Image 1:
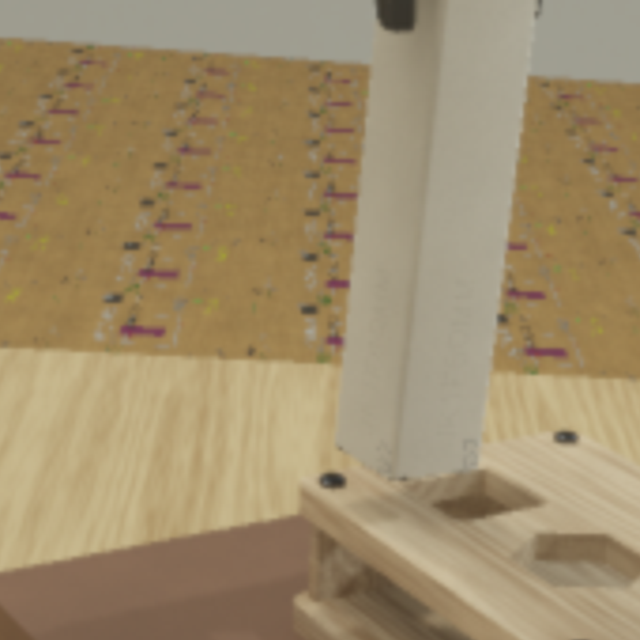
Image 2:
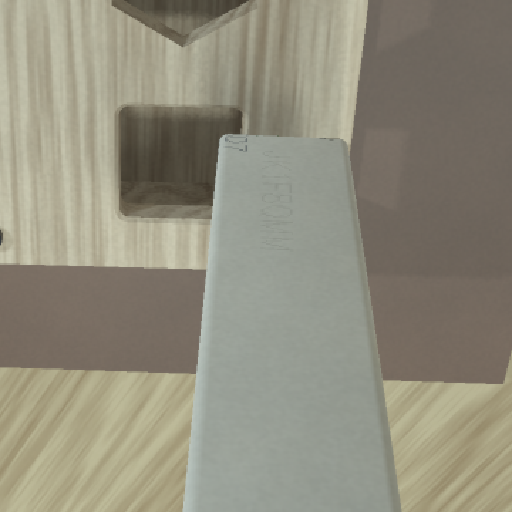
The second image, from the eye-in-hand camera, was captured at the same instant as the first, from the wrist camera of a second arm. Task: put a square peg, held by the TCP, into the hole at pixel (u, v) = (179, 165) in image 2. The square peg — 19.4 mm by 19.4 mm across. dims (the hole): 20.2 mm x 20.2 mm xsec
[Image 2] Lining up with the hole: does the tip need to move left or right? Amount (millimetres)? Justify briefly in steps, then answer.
Tip at [279, 192], hole at [179, 165]
Gap along the axis ≈ 9.2 mm
Pushed straight in, it lands at [275, 167]
Its miss has a component of 95.4 px right
Scale that way ≈ 6.11 px/mm
Offset = 95.4 / 6.11 = 15.6 mm
So: Left, 15.6 mm
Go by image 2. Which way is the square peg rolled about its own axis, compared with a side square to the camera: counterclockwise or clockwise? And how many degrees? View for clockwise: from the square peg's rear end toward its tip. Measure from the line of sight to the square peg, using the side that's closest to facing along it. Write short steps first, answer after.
Across its tip, its midline runs from [220, 189] to [338, 195]
Square to the camera, that would run from [220, 194] to [338, 190]
So it's rolled about 5° clockwise
So: Clockwise, 5°
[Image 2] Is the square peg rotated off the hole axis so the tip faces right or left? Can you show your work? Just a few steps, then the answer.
Tip at [279, 192]
50 mm back along its center line: [281, 385]
If it were straight, that would be at [307, 383]
The difference has a component of 25.4 px left
At about 8.65 px/mm, that's 25.4 / 8.65 = 2.9 mm
Its rear end leans asin(2.9 / 50) = 3° that way, so its tip points right
So: Right
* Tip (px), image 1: [405, 459]
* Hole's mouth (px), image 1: [473, 492]
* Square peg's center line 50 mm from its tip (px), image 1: [436, 180]
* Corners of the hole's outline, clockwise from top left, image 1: [398, 481], [486, 465], [548, 502], [459, 521]
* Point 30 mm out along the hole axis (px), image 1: [485, 337]
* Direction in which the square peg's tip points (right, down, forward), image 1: [-0.13, 0.93, 0.35]
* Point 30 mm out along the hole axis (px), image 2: [176, 256]
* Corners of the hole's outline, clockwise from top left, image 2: [118, 107], [244, 109], [237, 221], [118, 218]
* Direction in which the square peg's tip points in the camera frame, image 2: [0.12, -0.54, 0.84]
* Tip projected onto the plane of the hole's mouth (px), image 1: [402, 506]
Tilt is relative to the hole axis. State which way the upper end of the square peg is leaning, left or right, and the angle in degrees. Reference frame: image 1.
Right, 2 degrees
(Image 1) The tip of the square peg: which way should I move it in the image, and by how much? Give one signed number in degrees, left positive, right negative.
-2°
